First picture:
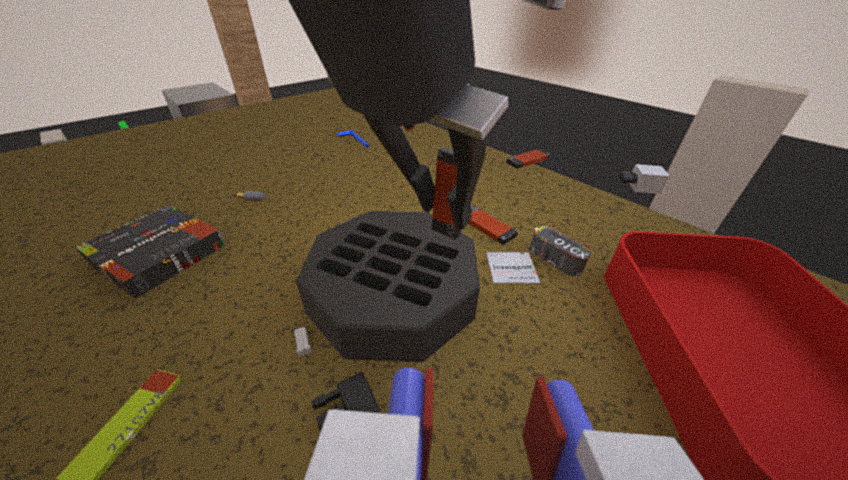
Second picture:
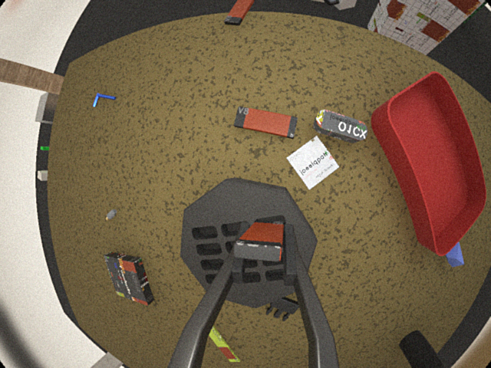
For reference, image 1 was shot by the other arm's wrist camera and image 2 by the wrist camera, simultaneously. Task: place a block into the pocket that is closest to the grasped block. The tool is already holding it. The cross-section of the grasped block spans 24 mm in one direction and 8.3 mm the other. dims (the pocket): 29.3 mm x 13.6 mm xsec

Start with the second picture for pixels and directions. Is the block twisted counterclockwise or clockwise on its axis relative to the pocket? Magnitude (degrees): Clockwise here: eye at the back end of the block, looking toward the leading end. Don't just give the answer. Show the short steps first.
Across its leading end, its midline runs from [256, 224] to [283, 226]
Matched to the pocket, that would run from [256, 227] to [282, 223]
So it's rolled about 13° clockwise
Answer: 13 degrees clockwise
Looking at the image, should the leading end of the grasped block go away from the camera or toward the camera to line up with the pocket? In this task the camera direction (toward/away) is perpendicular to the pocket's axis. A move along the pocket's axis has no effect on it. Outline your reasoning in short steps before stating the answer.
The second picture: leading end at [269, 225], pocket at [270, 223]
The first picture: leading end at [445, 232], pocket at [441, 250]
Let g be the gap along the axis, d the offset away from the second picture's camera, and s the offset to the right in the second picture
s ≈ 0.0 mm
In the second picture it looks 1.3 mm out along the axis: 0.29 g + 0.96 d = 1.3
In the first picture it looks 14.6 mm out along the axis: 0.77 g - 0.44 d - 0.46 s = 14.6
Solving: g = 16.8 mm, d = -3.7 mm
Answer: Away
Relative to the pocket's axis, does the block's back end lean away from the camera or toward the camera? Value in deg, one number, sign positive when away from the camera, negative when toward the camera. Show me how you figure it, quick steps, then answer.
If it were straight, the block would be seen about 17° from end-on
It's seen about 13° from end-on
Its back end leans 17 - 13 = 4° toward the camera, so its leading end points away from the camera
Answer: -4
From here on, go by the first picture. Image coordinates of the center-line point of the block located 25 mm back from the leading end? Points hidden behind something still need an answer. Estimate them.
[448, 205]
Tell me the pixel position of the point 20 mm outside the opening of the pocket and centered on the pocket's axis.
[442, 231]
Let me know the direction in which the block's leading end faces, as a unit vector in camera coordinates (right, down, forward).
[-0.05, 0.83, 0.56]
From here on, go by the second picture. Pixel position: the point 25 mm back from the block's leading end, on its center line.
[266, 232]
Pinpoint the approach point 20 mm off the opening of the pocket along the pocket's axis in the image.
[268, 230]
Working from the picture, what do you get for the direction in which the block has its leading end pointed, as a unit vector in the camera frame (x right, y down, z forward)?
[0.22, 0.01, 0.98]
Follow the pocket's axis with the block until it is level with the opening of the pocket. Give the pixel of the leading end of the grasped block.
[271, 220]
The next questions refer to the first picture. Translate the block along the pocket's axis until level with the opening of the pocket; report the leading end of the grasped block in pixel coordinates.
[444, 248]
